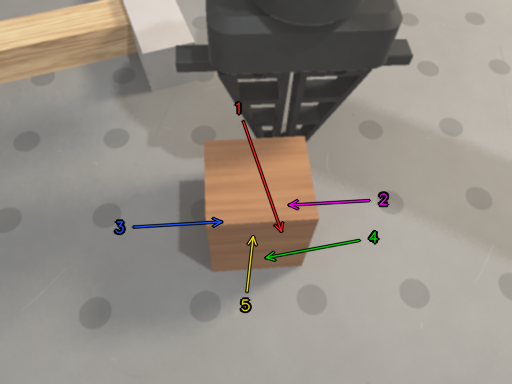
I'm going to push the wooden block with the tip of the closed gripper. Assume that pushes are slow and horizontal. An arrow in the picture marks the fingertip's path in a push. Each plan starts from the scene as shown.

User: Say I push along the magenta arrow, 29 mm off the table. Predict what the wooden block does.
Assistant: It slides along with almost no turn.

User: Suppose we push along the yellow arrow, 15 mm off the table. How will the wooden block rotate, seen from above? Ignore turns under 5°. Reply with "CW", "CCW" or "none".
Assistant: none
